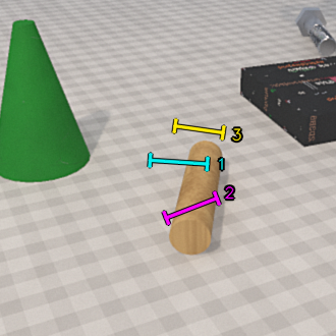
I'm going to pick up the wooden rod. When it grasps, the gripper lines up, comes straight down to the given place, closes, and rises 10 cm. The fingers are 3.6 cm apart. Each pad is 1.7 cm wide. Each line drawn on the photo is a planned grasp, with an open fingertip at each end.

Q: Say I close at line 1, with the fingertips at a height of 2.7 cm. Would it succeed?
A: No
